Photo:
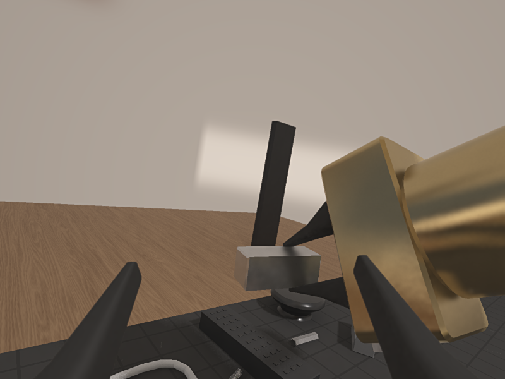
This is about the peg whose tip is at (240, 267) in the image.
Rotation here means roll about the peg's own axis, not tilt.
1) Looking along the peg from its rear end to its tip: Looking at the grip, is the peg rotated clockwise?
no
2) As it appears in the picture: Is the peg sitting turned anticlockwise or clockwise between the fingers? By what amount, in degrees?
clockwise, 31 degrees
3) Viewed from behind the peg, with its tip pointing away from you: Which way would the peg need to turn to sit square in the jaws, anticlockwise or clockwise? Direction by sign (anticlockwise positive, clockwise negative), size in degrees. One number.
-31
